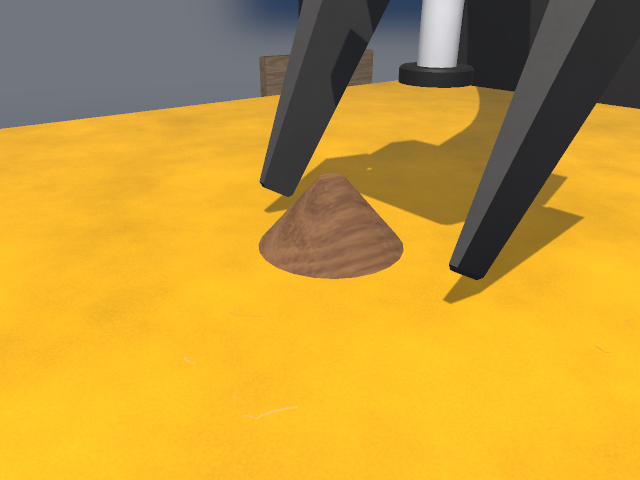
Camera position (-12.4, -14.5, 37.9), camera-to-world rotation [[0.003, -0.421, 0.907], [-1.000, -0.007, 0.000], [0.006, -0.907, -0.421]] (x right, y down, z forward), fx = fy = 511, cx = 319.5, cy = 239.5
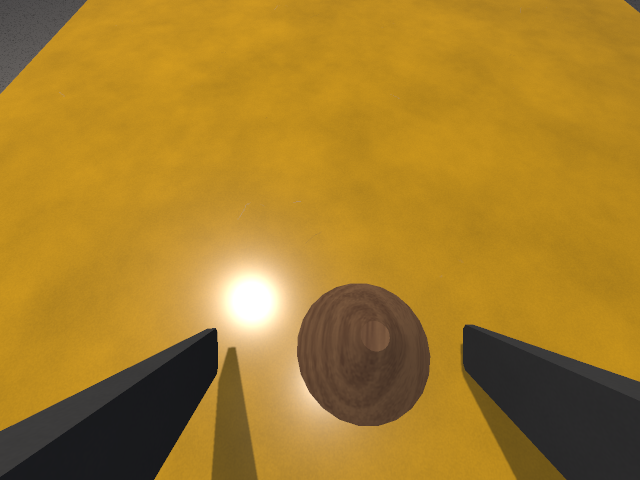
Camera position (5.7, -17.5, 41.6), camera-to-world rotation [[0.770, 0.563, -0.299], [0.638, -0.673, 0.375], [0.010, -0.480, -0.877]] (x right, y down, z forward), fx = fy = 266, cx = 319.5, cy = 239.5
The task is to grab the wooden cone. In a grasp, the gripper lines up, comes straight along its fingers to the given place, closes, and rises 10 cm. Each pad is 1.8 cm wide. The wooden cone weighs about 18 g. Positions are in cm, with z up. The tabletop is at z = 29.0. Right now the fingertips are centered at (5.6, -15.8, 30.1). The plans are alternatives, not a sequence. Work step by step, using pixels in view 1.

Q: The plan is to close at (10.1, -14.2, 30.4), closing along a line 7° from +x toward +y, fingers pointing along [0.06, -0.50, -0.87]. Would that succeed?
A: Open fingertips: (303, 152) and (325, 222)
Their height above the table: 1.4 cm
Way in: a finger hits the wooden cone at (314, 215).
Answer: No

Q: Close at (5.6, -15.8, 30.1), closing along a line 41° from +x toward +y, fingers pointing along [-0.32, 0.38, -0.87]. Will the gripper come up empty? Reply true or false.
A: Open fingertips: (277, 192) and (460, 273)
Their height above the table: 1.1 cm
Way in: clear.
The fingers overlap it by 1.7 cm from their tips.
They meet a corner or a slope.
That's too steep for friction to hold.
Answer: true
